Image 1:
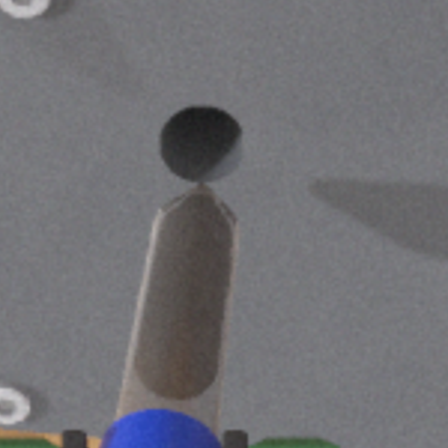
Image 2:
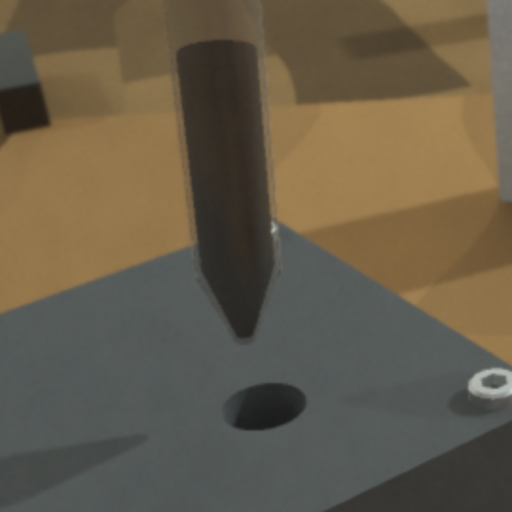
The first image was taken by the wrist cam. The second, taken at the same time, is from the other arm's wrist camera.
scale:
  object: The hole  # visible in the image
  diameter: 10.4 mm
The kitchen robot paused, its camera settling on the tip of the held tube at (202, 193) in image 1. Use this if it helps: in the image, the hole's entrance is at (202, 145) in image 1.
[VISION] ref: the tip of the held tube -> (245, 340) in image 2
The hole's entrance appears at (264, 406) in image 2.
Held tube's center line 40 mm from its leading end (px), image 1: (170, 400)
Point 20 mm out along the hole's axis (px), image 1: (201, 236)
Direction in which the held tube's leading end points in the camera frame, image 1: [0.07, -0.67, 0.74]
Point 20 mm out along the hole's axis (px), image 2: (236, 257)
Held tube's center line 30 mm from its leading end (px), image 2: (220, 90)
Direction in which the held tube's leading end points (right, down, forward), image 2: [0.02, 0.86, 0.51]
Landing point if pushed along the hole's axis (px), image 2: (257, 402)
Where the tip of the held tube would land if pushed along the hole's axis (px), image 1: (202, 155)
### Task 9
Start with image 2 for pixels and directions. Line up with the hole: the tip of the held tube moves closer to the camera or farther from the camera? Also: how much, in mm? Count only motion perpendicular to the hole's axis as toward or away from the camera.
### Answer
Closer, 1.1 mm
